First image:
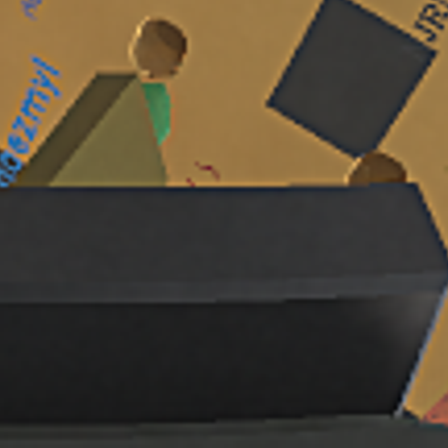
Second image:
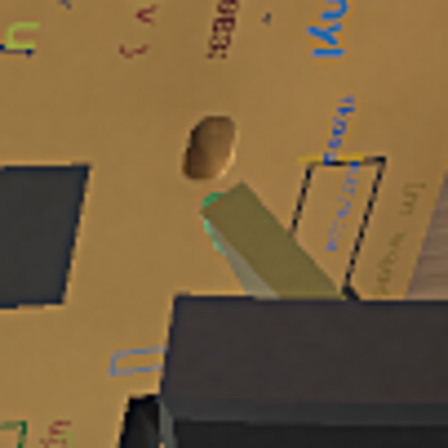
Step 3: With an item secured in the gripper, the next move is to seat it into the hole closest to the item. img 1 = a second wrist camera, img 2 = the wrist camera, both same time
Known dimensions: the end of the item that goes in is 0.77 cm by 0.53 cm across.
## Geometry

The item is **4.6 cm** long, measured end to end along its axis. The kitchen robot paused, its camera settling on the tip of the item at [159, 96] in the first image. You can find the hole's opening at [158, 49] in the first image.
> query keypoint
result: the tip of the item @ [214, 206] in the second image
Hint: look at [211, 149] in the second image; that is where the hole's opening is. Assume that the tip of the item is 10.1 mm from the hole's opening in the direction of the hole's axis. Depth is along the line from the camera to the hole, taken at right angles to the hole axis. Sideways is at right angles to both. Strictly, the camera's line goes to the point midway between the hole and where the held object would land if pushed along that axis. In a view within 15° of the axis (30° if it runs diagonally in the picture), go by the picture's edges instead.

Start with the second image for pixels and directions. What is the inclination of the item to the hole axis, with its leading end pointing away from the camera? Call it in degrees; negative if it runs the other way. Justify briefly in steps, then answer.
If it were straight, the item would be seen about 44° from end-on
It's seen about 42° from end-on
Its rear end leans 44 - 42 = 2° closer to the camera, so its leading end points farther from the camera
Answer: 2
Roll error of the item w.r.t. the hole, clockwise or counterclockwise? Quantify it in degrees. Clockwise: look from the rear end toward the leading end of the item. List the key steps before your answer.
Across its leading end, its midline runs from [204, 213] to [224, 200]
Matched to the hole, that would run from [204, 207] to [224, 206]
So it's rolled about 37° counterclockwise
Answer: counterclockwise, 37°
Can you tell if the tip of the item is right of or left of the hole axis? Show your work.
Leading end at [214, 206], hole at [211, 149]
Gap along the axis ≈ 10.1 mm
Pushed straight in, it lands at [175, 163]
Its miss has a component of 35.8 px left
Scale that way ≈ 8.32 px/mm
Offset = 35.8 / 8.32 = 4.3 mm
Answer: left
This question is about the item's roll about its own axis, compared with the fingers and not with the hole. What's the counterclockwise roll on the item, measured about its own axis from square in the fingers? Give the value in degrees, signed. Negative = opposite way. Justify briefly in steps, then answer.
Across its leading end, its midline runs from [204, 213] to [224, 200]
Square in the fingers, that would run from [204, 210] to [225, 203]
So it's rolled about 22° counterclockwise
Answer: 22
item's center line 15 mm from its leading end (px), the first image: [105, 163]
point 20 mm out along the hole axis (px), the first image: [86, 126]
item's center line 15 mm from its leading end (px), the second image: [278, 278]
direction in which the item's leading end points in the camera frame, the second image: [-0.48, -0.37, 0.80]
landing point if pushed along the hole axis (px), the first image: [192, 57]
